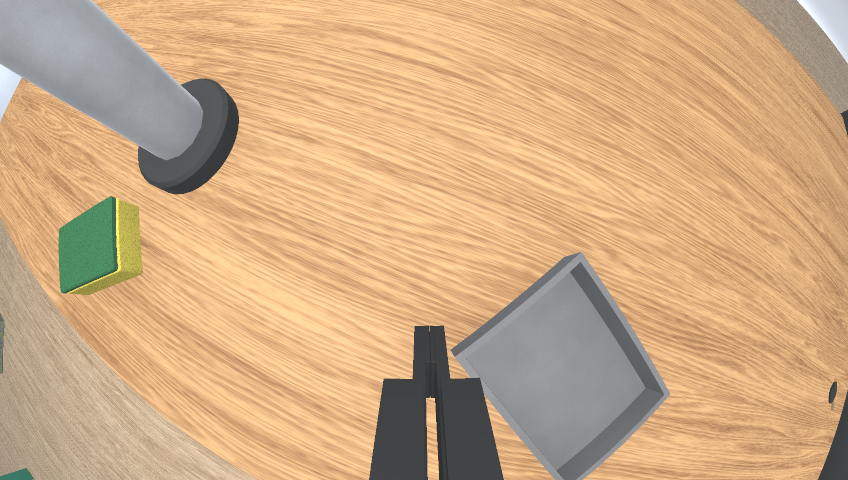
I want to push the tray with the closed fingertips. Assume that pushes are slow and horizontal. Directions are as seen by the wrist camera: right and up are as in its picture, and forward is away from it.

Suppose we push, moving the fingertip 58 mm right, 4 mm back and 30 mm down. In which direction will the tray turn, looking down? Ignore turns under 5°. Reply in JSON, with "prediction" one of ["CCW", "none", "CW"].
{"prediction": "CCW"}

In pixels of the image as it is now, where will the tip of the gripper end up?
(531, 390)
